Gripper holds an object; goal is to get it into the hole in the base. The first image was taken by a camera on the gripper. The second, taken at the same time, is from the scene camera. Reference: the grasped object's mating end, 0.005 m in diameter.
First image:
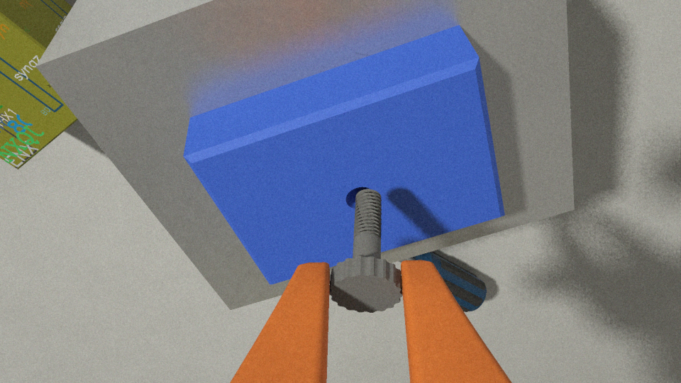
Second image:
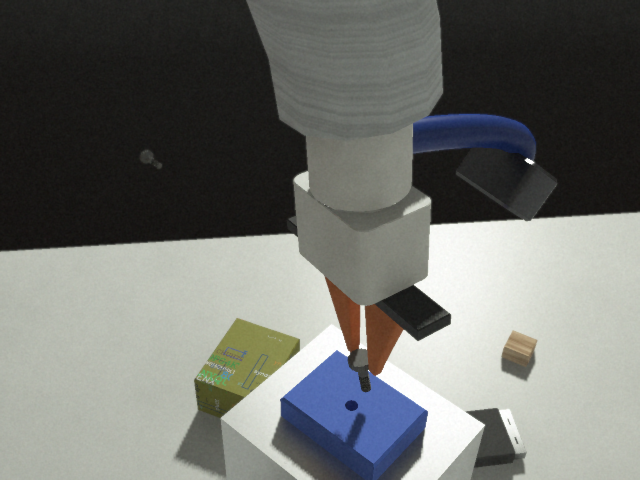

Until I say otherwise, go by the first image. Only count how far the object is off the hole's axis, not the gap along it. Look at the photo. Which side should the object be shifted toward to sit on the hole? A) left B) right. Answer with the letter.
A

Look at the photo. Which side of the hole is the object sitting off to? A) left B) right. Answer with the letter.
B

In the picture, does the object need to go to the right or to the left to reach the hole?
It needs to go to the left.

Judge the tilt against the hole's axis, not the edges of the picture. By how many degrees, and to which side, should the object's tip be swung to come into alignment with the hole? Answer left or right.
10 degrees, left

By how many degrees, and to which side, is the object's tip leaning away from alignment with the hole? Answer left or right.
10 degrees, right

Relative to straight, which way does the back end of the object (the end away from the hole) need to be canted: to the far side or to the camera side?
Camera side

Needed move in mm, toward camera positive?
-8 mm

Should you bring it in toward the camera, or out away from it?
Out away from it
